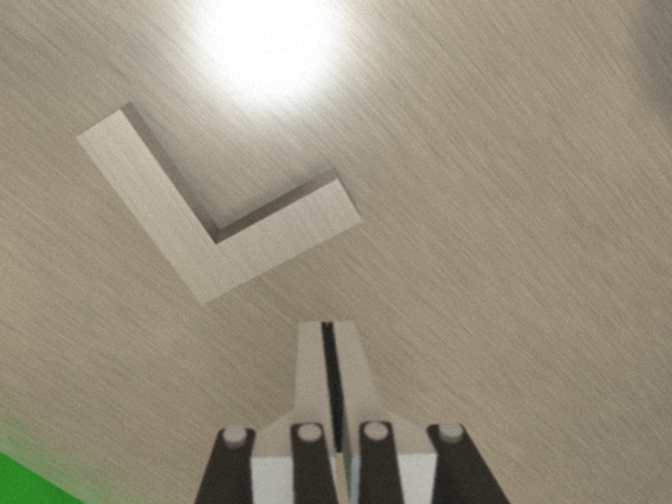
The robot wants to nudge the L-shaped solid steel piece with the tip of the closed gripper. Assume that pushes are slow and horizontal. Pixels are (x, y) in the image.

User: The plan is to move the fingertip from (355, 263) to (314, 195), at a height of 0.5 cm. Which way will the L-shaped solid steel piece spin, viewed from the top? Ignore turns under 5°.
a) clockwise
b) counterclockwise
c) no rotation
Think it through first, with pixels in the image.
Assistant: In the image, it goes mostly up.
The center of mass is at (216, 214).
The push's line passes right of the center of mass.
Pushing up, right of the center of mass, turns it counterclockwise.
Answer: b
